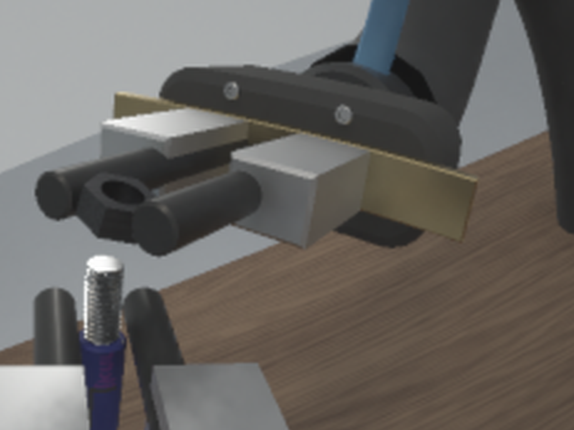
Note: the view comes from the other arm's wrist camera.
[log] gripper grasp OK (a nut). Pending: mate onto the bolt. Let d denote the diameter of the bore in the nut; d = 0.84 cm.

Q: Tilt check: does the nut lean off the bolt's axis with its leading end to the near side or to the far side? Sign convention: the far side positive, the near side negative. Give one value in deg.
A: 10
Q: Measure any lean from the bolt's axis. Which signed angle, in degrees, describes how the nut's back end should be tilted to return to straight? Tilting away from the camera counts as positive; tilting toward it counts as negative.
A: +10°
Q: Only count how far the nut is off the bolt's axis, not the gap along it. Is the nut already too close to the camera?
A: Yes
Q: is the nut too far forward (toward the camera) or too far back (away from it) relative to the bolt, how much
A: too far forward, 8 mm
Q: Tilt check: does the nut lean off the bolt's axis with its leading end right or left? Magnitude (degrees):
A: Left, 12 degrees
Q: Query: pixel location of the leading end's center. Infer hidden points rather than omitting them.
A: (113, 223)
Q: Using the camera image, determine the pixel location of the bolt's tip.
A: (105, 263)
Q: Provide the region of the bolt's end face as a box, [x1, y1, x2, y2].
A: [87, 256, 124, 271]
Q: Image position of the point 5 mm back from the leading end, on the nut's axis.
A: (120, 200)
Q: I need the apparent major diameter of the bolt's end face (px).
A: 37 px
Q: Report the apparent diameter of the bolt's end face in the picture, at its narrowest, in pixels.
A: 16 px
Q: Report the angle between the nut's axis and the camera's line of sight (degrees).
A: 60 degrees
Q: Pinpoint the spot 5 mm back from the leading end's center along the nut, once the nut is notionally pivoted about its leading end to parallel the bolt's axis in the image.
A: (114, 197)
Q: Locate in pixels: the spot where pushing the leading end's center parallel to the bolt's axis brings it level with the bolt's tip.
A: (109, 280)
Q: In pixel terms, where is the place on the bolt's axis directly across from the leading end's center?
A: (108, 208)
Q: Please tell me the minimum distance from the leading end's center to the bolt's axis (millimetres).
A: 8 mm
